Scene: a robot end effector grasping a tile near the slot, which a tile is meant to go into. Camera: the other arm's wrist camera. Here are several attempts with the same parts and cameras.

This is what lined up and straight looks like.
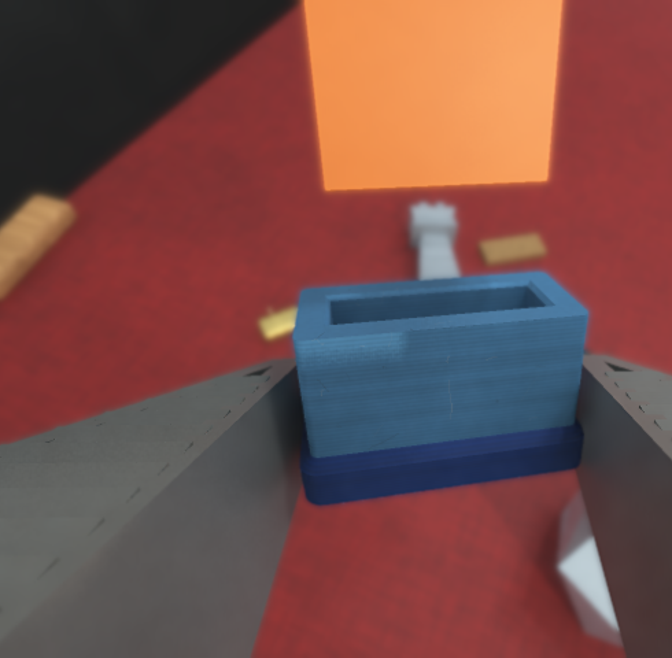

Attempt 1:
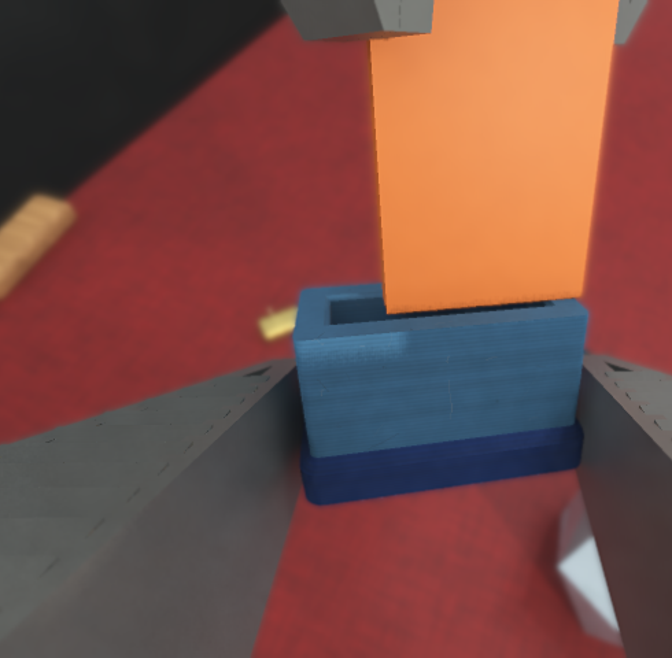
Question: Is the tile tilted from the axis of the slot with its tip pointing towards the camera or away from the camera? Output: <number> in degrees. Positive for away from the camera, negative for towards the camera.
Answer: 0.0
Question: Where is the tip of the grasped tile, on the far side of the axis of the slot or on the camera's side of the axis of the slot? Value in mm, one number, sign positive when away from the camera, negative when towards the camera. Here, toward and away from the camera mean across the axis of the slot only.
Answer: +0.7
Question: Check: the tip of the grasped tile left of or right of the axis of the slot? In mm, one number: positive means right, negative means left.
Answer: +5.6
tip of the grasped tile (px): (481, 297)
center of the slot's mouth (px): (437, 300)
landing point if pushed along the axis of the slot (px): (481, 298)

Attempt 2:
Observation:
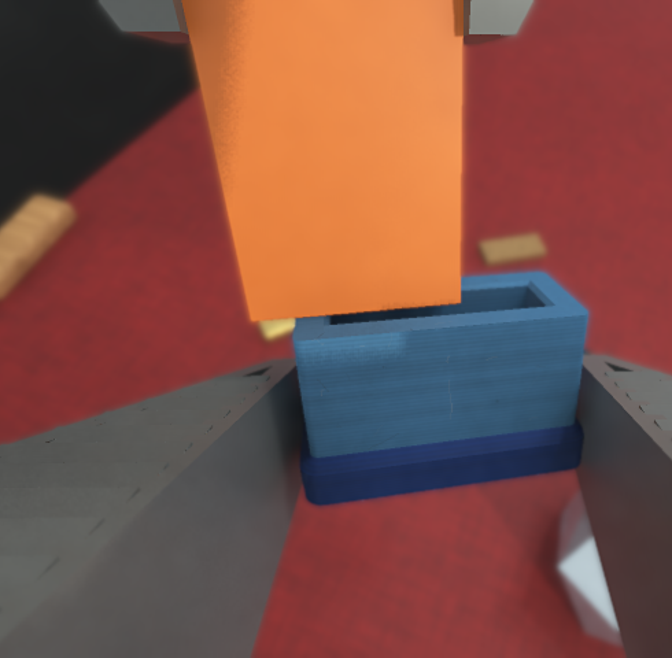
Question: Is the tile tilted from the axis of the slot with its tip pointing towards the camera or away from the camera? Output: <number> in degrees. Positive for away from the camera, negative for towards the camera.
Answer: +2.2
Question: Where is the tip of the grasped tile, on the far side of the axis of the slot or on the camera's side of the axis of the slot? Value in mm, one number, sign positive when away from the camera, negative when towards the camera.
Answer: -0.5
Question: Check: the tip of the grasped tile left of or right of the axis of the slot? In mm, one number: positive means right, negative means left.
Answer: -9.9
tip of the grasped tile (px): (358, 303)
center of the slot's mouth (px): (437, 300)
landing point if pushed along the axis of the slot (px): (358, 305)

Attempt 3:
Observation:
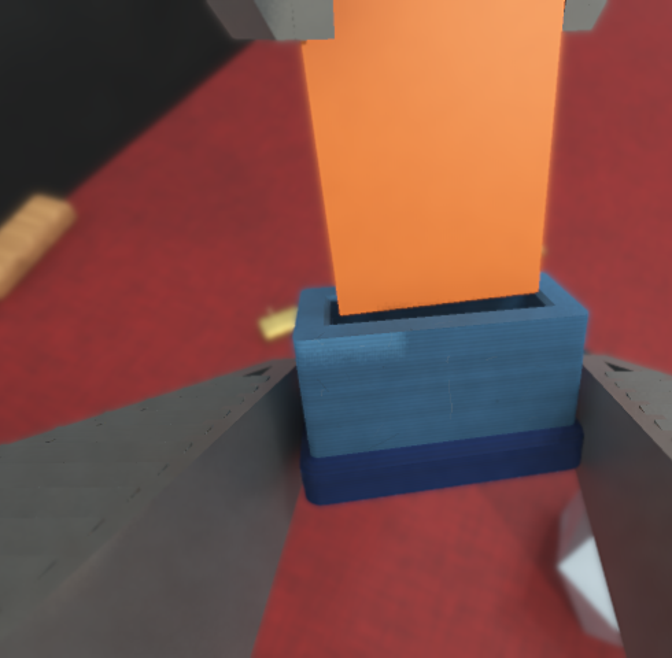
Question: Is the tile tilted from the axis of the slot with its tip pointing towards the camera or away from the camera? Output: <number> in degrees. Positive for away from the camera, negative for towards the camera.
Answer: +5.2
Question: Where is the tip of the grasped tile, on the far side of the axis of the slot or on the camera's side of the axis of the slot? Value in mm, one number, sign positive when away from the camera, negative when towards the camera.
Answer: +0.4
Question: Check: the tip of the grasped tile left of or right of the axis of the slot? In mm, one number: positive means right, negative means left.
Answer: +0.1
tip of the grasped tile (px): (437, 293)
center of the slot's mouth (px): (437, 300)
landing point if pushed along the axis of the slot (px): (437, 299)

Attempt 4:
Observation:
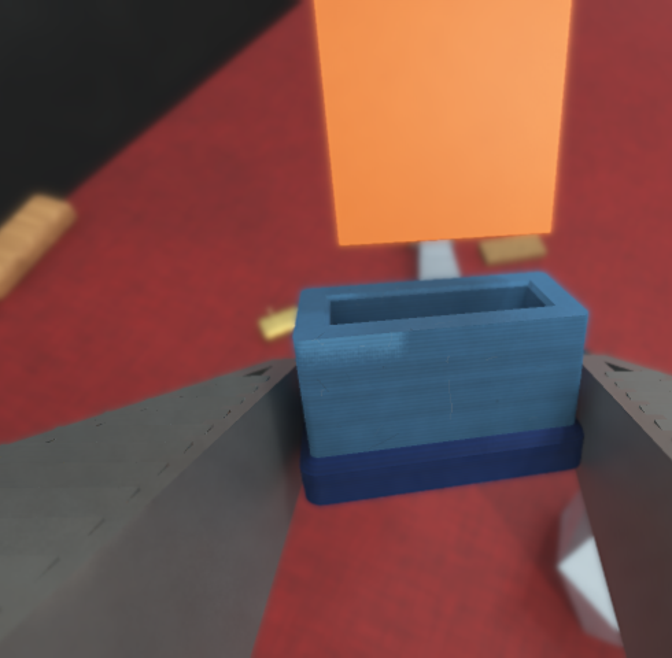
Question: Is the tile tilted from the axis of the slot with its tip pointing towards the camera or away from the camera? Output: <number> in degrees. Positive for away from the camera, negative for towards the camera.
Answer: 0.0
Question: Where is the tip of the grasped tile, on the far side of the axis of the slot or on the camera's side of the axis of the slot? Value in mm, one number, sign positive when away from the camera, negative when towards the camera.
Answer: 0.0
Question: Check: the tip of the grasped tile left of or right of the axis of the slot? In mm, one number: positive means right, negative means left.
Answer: +0.9
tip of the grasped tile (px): (443, 233)
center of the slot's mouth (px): (437, 300)
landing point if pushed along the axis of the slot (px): (444, 300)

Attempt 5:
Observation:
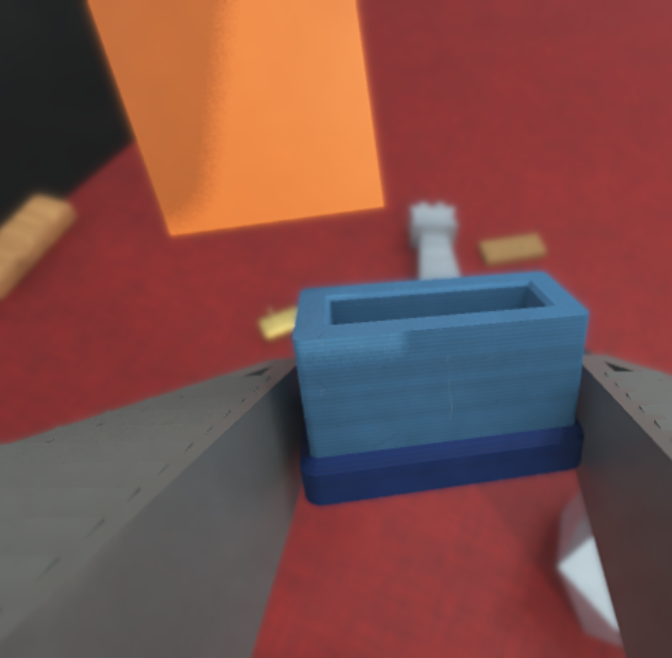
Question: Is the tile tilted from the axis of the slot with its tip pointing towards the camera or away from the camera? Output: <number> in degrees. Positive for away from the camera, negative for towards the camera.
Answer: +1.6
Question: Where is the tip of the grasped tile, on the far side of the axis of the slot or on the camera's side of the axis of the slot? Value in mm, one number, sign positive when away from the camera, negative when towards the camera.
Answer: +6.0
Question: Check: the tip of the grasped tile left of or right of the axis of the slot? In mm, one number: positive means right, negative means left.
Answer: -18.1
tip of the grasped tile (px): (282, 216)
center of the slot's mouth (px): (437, 300)
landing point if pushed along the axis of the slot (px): (294, 293)
